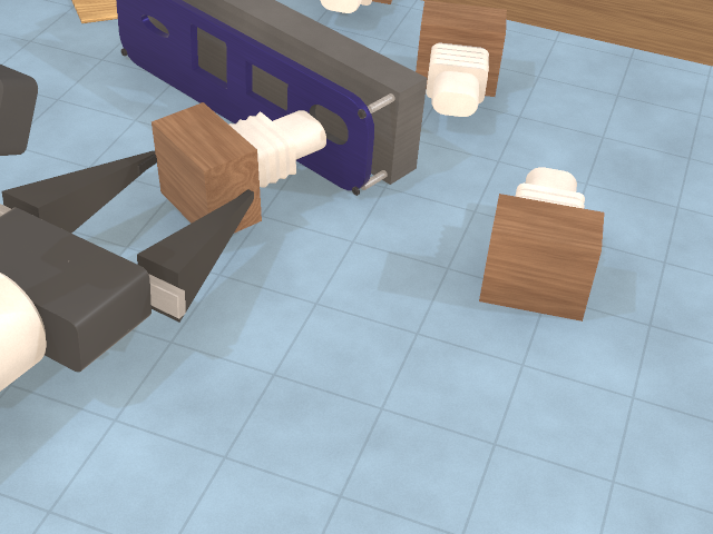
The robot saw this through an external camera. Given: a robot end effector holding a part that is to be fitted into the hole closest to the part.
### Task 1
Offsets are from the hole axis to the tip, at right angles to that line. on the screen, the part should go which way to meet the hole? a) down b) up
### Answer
a
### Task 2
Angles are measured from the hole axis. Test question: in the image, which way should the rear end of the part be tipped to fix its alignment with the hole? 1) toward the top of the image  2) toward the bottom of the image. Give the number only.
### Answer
2
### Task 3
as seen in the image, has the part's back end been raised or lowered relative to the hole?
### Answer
it's been raised.
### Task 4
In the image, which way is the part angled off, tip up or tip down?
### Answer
Tip down
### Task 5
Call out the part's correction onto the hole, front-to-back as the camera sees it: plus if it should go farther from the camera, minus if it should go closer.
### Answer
-5 mm
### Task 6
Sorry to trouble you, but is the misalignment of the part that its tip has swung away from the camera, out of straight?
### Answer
No
